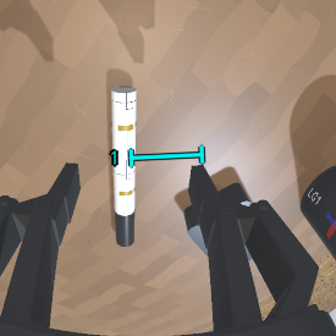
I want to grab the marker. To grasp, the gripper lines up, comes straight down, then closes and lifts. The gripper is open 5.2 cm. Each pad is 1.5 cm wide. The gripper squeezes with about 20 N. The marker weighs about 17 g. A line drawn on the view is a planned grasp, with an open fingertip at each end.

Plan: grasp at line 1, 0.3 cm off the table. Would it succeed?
No
